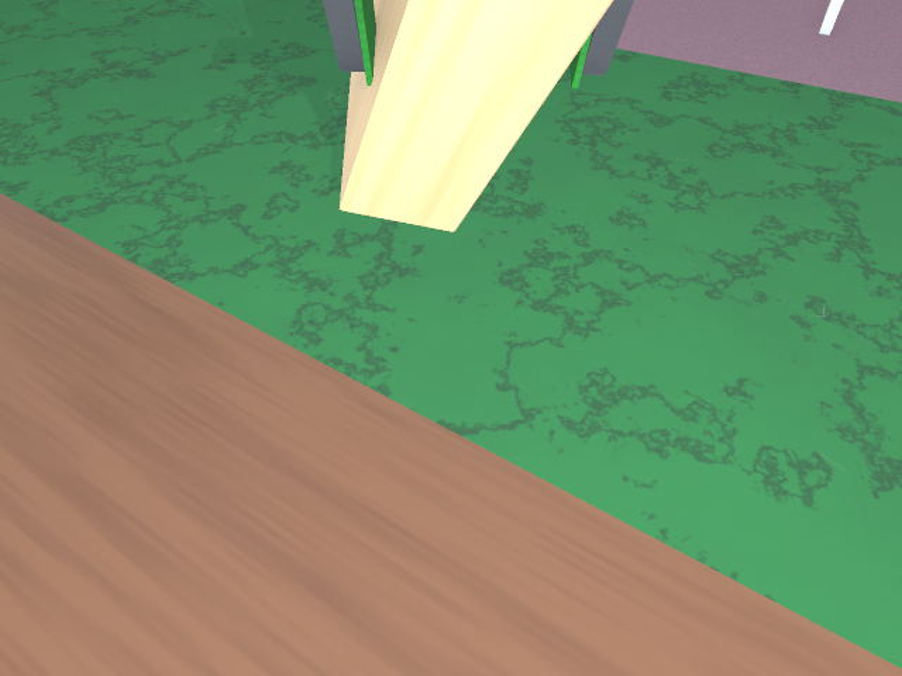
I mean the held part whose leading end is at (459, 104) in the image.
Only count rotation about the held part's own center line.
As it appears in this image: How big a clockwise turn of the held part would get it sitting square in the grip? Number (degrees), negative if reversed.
-19
